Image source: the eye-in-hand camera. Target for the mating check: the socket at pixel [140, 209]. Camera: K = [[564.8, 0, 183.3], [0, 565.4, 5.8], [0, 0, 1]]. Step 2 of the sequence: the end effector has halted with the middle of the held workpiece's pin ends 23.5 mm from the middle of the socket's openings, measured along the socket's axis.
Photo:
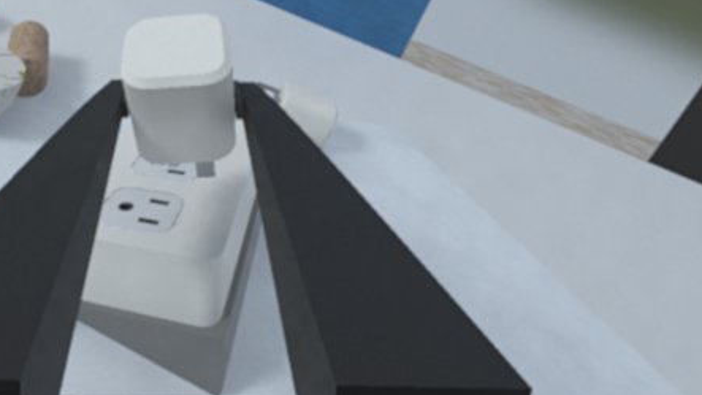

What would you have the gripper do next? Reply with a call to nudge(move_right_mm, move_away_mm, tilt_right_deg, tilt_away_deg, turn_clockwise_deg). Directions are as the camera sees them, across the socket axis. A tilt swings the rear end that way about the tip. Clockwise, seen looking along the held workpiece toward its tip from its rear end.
nudge(-17.9, 7.9, 7, 24, 15)
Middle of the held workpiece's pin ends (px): (190, 161)
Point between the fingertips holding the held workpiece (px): (182, 87)
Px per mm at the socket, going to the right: 2.7
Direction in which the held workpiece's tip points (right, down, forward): [0.09, 0.79, 0.61]
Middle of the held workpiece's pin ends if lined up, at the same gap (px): (140, 151)
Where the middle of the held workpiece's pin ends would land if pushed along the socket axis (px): (189, 221)
